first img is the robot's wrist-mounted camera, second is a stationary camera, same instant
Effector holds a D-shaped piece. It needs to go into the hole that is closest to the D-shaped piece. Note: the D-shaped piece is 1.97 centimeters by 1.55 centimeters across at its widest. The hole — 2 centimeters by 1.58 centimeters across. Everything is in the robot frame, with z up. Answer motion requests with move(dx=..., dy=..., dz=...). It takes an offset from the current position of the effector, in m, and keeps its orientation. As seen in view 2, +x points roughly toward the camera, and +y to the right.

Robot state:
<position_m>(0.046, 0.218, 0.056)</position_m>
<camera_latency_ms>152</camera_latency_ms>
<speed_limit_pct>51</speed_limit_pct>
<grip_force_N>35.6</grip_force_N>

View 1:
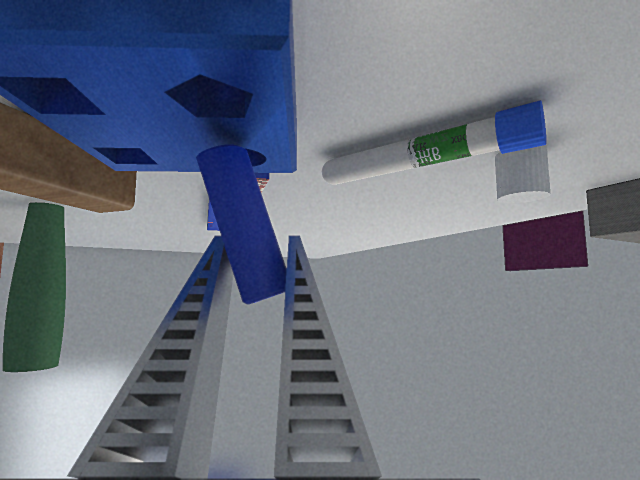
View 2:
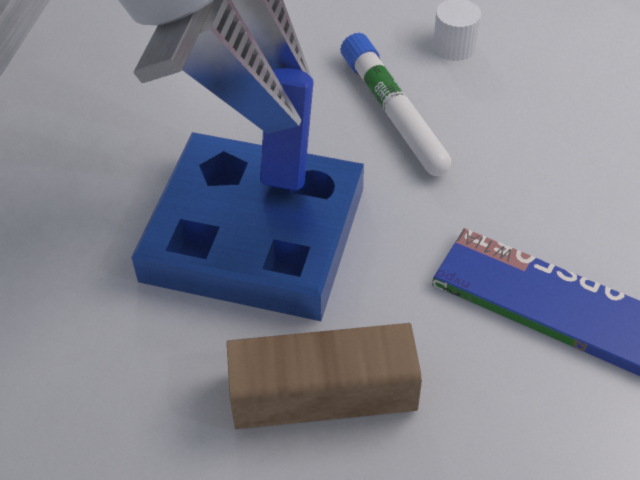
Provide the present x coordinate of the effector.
0.046 m
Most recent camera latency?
152 ms
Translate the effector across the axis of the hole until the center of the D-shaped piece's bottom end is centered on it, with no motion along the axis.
move(dx=-0.001, dy=0.013, dz=0.000)
